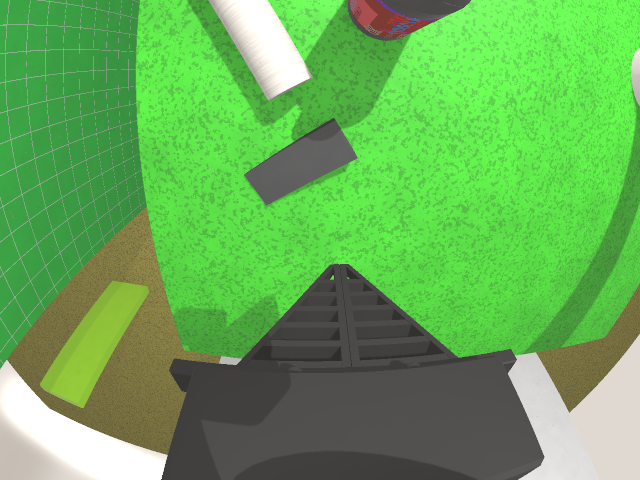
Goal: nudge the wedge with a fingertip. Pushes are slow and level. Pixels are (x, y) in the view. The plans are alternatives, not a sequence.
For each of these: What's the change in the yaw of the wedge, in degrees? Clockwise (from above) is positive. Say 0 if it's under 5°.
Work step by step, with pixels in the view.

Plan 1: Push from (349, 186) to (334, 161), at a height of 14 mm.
Center of mass: (309, 157)
Looking along the push, its line passes 17 mm right of the center of mass.
Pushing on the right turns it counterclockwise.
Answer: -9

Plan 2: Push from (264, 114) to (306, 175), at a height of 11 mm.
Center of mass: (309, 157)
Looking along the push, its line passes 11 mm right of the center of mass.
Pushing on the right turns it counterclockwise.
Answer: -36

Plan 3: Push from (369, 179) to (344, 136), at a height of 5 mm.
Center of mass: (309, 157)
Looking along the push, its line passes 35 mm right of the center of mass.
Pushing on the right turns it counterclockwise.
Answer: -25

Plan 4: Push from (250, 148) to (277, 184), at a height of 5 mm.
Center of mass: (309, 157)
Looking along the push, its line passes 39 mm right of the center of mass.
Pushing on the right turns it counterclockwise.
Answer: -27

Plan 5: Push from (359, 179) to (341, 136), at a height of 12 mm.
Center of mass: (309, 157)
Looking along the push, its line passes 32 mm right of the center of mass.
Pushing on the right turns it counterclockwise.
Answer: -27
